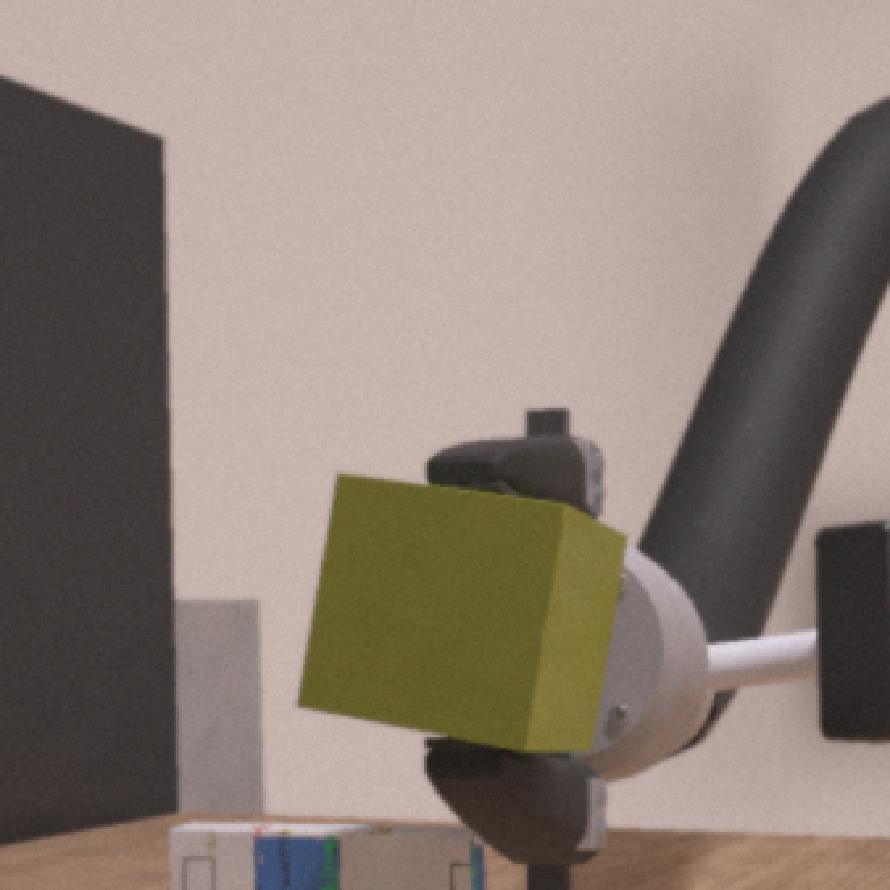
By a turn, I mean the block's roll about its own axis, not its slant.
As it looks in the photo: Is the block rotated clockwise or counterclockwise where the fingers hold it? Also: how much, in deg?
Clockwise, 10.6 degrees
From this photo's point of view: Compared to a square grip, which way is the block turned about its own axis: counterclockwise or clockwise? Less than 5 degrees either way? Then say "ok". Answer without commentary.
Clockwise
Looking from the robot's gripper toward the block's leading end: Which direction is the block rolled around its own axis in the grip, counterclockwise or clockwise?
Counterclockwise
